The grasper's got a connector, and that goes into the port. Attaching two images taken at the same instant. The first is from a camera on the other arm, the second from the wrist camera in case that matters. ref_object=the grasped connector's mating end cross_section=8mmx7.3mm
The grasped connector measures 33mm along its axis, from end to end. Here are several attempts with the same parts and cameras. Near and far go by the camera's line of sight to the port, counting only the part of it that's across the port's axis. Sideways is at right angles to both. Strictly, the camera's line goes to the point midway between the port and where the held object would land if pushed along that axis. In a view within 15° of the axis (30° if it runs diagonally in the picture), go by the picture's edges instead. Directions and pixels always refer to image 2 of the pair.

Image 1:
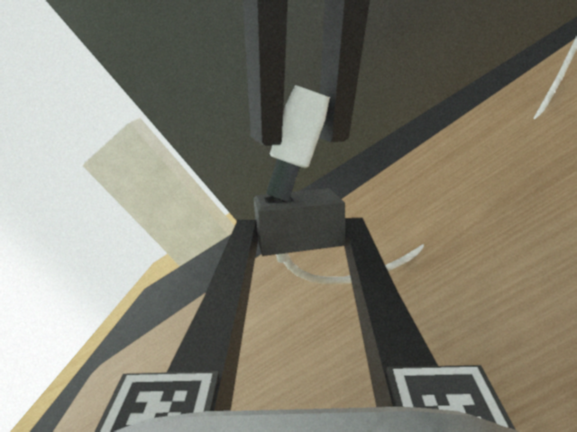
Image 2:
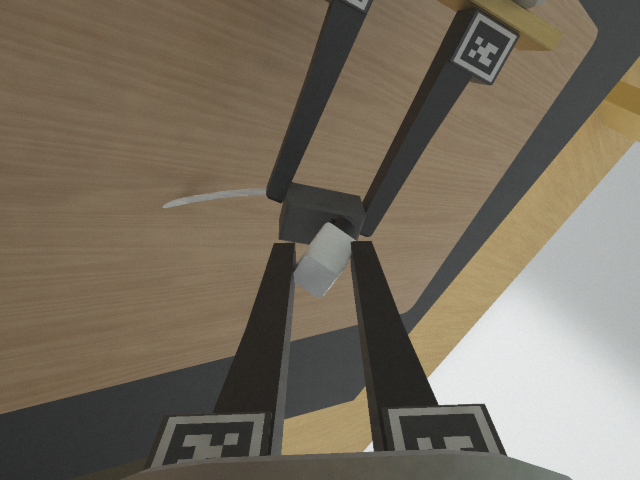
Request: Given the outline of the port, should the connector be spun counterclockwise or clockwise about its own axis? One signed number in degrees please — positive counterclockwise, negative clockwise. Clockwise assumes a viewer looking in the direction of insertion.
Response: 16
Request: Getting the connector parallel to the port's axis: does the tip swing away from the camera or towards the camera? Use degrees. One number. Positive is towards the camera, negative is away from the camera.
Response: 11
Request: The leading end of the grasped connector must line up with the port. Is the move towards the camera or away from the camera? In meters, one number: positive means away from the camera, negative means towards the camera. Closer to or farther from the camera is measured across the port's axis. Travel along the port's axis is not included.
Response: 0.0019
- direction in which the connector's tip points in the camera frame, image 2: [0.26, -0.41, 0.87]

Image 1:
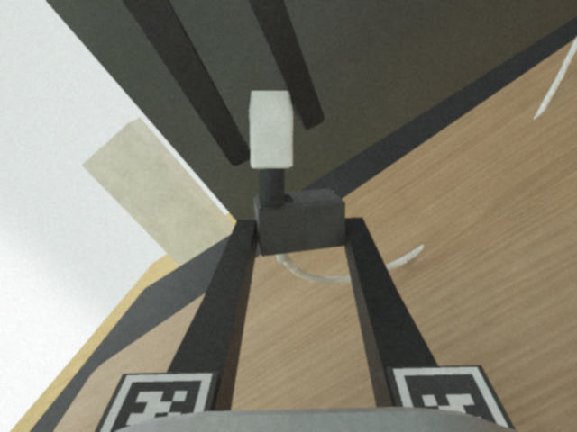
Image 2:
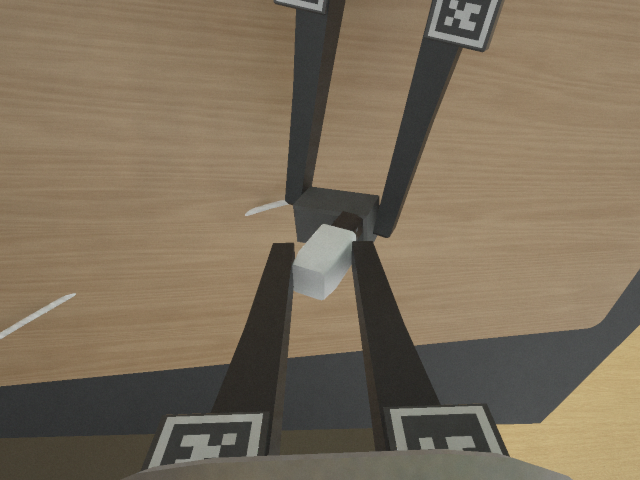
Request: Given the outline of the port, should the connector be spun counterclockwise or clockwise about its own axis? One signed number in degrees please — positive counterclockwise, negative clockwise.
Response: 4
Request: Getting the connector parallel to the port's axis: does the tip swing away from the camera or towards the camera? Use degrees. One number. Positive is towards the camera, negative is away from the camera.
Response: -2
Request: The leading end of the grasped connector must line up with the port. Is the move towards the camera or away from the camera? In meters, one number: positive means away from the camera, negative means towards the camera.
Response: 0.0058
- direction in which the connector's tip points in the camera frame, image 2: [0.40, -0.53, 0.75]

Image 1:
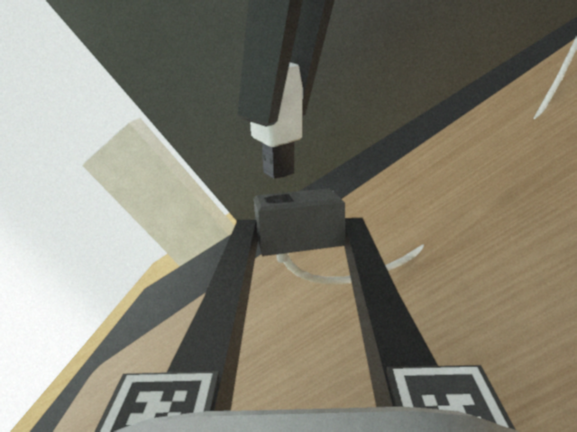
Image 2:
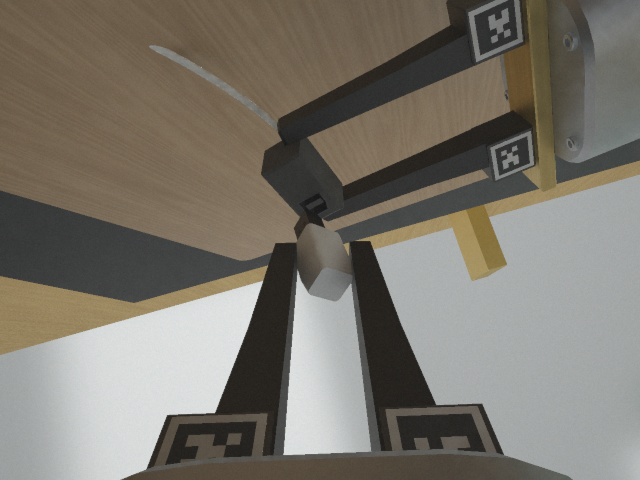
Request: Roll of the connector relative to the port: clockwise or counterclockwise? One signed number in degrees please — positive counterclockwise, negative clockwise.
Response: 26
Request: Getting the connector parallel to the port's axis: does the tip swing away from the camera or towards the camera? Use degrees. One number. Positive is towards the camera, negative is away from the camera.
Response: 8
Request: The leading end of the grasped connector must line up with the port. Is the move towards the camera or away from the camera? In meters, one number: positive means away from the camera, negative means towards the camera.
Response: -0.0006
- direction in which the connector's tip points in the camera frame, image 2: [-0.24, -0.56, 0.79]

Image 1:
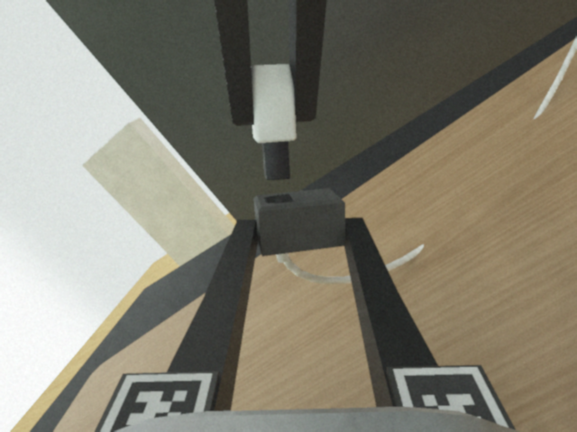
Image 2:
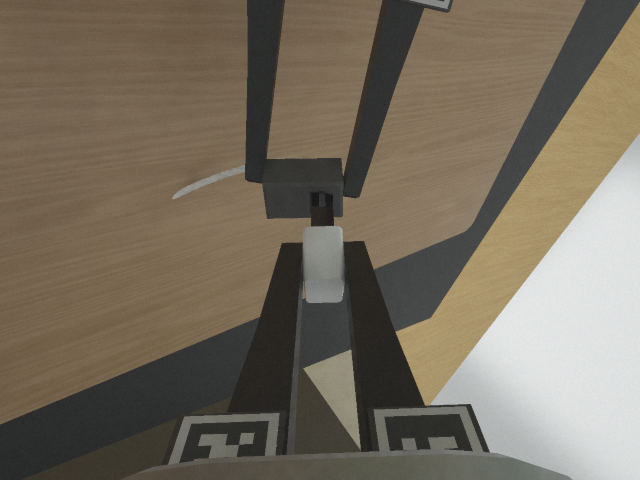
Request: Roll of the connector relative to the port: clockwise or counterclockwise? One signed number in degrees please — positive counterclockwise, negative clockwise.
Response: 0
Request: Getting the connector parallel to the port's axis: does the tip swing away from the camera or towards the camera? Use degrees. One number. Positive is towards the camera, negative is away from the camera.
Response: 0
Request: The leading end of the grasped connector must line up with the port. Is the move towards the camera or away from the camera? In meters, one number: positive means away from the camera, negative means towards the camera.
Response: 0.0000
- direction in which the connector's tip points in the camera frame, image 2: [-0.04, -0.68, 0.74]

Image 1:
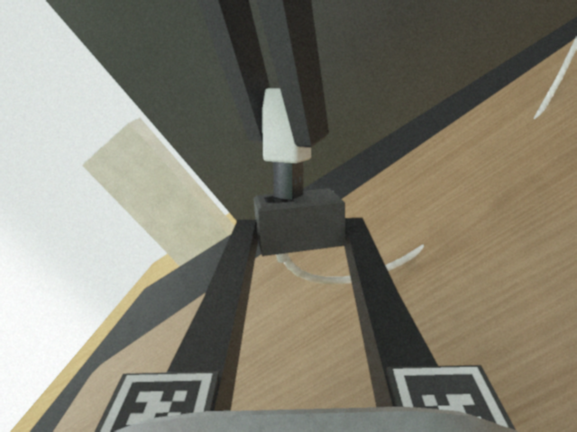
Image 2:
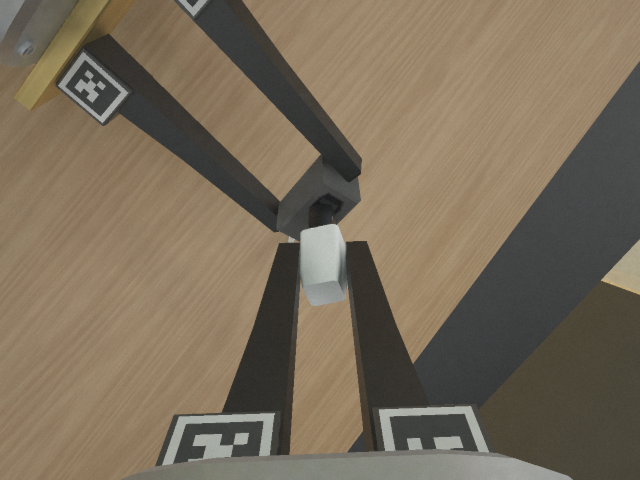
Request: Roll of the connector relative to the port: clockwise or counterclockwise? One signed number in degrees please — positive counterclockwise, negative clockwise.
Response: -37
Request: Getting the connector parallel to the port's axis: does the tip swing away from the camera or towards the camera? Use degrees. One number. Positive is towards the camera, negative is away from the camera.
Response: -4
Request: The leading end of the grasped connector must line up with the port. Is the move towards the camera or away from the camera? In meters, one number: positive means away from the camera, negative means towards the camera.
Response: -0.0024
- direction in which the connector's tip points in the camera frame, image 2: [-0.03, -0.73, 0.68]

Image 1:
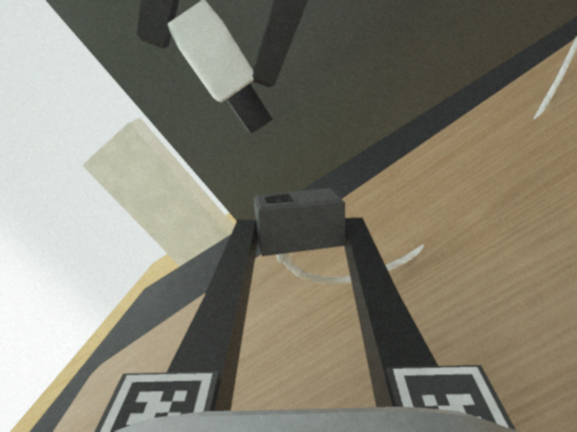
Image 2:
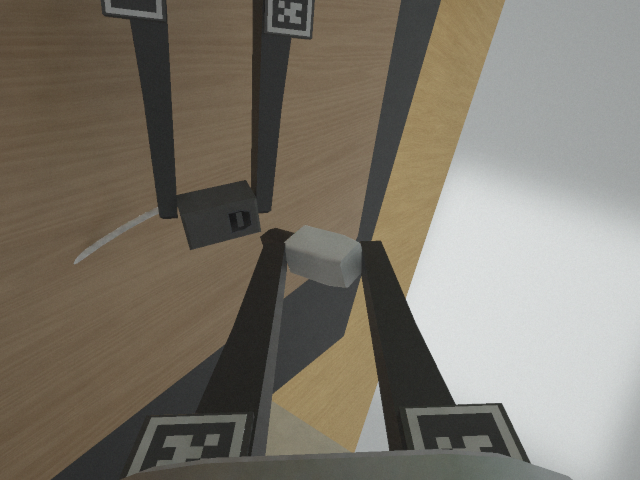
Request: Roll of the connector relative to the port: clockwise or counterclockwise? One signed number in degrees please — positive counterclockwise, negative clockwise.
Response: 7
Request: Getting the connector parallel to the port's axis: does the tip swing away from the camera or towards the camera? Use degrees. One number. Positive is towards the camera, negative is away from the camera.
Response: 1
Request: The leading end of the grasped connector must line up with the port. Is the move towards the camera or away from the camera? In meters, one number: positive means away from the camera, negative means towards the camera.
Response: 0.0041
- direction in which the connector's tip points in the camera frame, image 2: [-0.80, -0.21, 0.56]
